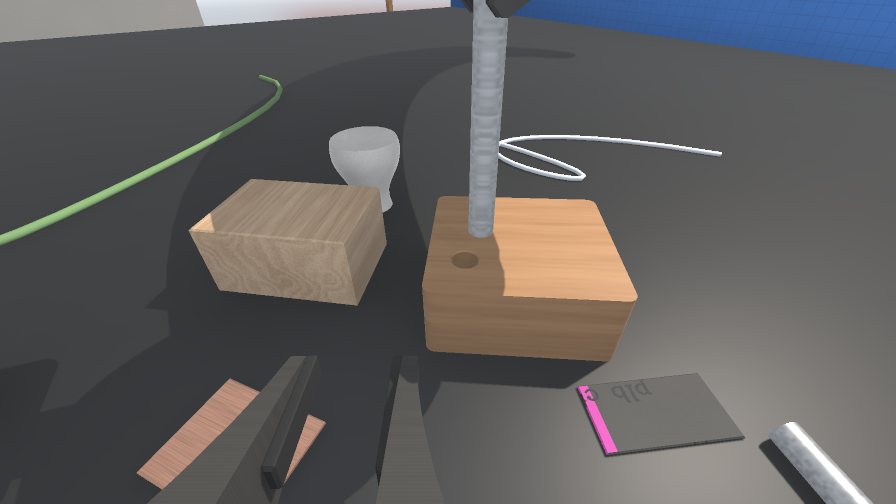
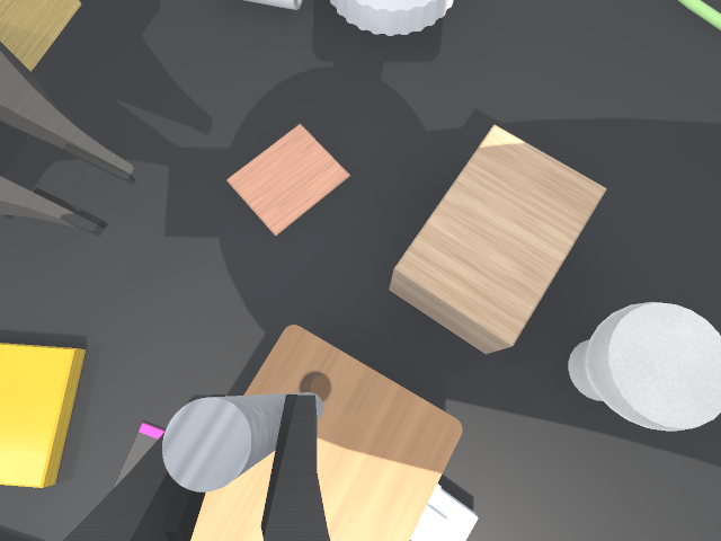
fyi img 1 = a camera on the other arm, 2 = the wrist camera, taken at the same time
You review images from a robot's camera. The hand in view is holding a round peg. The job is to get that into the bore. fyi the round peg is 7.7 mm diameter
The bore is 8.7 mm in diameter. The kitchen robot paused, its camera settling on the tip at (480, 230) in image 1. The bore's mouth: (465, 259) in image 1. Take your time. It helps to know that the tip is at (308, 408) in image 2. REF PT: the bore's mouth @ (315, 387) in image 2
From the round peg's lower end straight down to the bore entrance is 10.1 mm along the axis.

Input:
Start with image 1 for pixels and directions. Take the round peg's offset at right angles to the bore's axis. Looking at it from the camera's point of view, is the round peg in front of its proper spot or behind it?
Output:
behind
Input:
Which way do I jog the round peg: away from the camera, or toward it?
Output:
toward
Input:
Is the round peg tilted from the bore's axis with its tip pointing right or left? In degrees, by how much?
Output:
0 deg
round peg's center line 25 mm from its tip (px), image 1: (484, 154)
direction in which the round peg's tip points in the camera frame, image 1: [0.02, 0.80, 0.60]
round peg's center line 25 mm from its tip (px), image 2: (294, 412)
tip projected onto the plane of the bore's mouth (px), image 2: (312, 406)
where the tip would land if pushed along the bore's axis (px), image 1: (479, 255)
